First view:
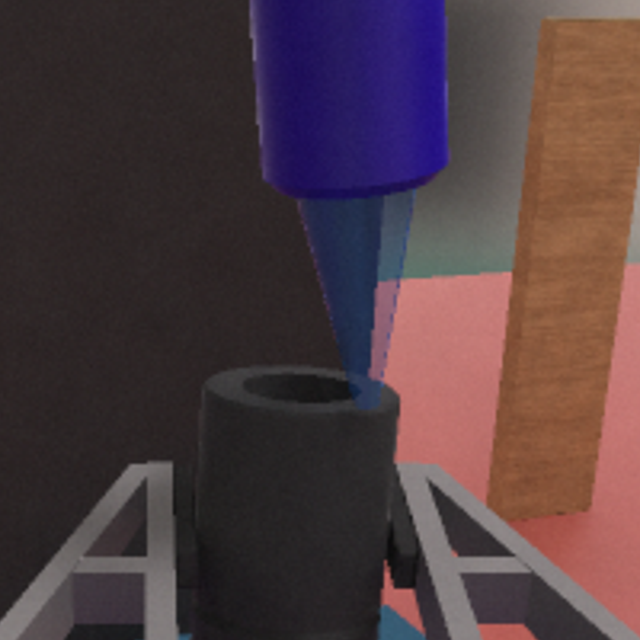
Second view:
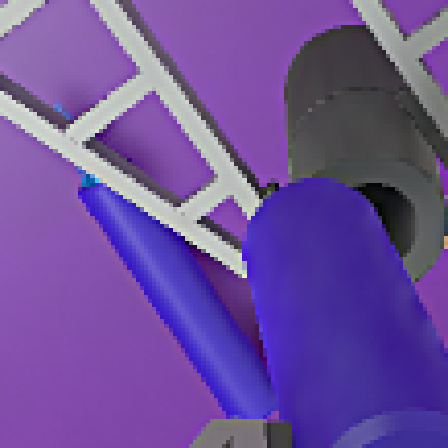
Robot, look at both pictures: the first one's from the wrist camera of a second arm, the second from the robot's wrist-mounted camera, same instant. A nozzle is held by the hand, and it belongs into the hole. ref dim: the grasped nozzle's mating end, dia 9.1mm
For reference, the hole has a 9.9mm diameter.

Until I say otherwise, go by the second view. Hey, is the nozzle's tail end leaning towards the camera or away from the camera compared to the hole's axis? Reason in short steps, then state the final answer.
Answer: Tip at [296, 202]
50 mm back along its center line: [352, 354]
If it were straight, that would be at [311, 443]
The difference has a component of 79.5 px towards the camera
At about 11.06 px/mm, that's 79.5 / 11.06 = 7.2 mm
Its tail end leans asin(7.2 / 50) = 8° that way, so its tip points away from the camera
So: towards
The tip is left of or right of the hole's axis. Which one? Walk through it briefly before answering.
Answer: Tip at [296, 202], hole at [370, 227]
Gap along the axis ≈ 0.5 mm
Pushed straight in, it lands at [296, 200]
Its miss has a component of 70.9 px left
Scale that way ≈ 9.69 px/mm
Offset = 70.9 / 9.69 = 7.3 mm
So: left
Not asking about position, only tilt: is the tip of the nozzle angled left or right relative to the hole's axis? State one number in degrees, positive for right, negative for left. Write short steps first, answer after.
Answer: Tip at [296, 202]
50 mm back along its center line: [352, 354]
If it were straight, that would be at [311, 443]
The difference has a component of 49.9 px right
At about 12.45 px/mm, that's 49.9 / 12.45 = 4.0 mm
Its tail end leans asin(4.0 / 50) = 5° that way, so its tip points left
So: -5
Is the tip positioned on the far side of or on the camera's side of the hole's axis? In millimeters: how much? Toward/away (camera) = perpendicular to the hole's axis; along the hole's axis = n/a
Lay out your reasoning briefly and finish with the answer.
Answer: The second view: tip at [296, 202], hole at [370, 227]
The first view: tip at [366, 405], hole at [301, 387]
Let g be the gap along the axis, d the offset away from the second view's camera, and s the offset to the right in the second view
s ≈ -7.3 mm
In the second view it looks -3.8 mm out along the axis: 0.4 g + 0.92 d + 0.04 s = -3.8
In the first view it looks -1.1 mm out along the axis: 0.97 g + 0.22 d + 0.09 s = -1.1
Solving: g = 0.5 mm, d = -4.0 mm
So: camera's side, 4.0 mm
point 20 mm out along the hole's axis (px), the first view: [318, 138]
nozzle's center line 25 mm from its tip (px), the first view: [350, 74]
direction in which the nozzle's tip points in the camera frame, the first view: [0.10, 0.91, 0.41]
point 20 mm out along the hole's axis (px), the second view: [382, 312]
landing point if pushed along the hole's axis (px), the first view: [365, 411]
